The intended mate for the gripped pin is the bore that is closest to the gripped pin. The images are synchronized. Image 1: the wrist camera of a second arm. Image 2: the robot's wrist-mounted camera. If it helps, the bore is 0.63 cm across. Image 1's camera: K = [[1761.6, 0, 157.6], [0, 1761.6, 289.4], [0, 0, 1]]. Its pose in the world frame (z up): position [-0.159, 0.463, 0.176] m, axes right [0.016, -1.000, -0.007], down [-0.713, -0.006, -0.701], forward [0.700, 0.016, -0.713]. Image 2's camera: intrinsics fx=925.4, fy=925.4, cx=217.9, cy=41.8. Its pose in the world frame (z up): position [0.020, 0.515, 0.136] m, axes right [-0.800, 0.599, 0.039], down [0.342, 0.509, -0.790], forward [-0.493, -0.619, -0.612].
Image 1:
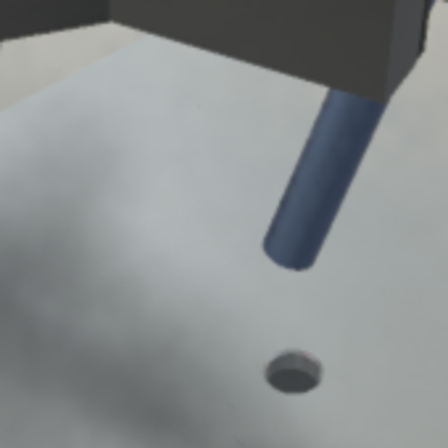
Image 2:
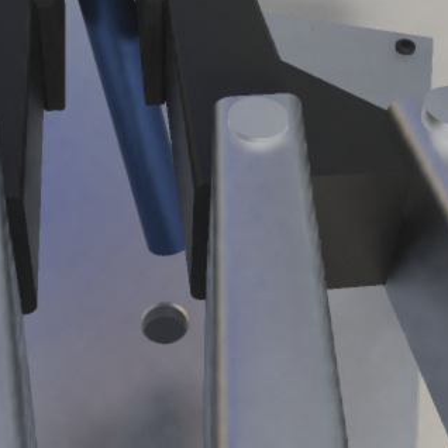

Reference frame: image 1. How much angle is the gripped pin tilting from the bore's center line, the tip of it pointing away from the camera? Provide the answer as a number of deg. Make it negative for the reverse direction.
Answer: -5

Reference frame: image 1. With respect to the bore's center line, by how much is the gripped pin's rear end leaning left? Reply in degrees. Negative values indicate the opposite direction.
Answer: -16
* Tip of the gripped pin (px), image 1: (289, 251)
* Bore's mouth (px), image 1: (293, 371)
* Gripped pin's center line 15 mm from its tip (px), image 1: (337, 143)
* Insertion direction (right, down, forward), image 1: [0.01, 0.70, 0.71]
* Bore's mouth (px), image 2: (164, 322)
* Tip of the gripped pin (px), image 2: (170, 240)
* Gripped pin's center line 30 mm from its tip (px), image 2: (114, 31)
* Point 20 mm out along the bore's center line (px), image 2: (165, 227)
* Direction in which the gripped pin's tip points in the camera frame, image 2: [0.19, 0.88, 0.44]
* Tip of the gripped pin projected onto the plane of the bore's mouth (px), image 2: (169, 330)
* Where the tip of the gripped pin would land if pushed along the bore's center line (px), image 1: (281, 370)
